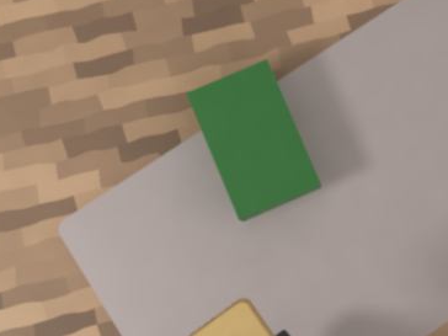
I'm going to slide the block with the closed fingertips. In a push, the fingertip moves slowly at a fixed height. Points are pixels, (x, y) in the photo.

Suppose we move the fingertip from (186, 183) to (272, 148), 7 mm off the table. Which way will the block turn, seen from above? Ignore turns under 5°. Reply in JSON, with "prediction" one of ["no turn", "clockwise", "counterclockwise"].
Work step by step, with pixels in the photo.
In the photo, it goes mostly right.
The center of mass is at (255, 141).
The push's line passes below the center of mass.
Pushing right, below the center of mass, turns it counterclockwise.
Answer: {"prediction": "counterclockwise"}
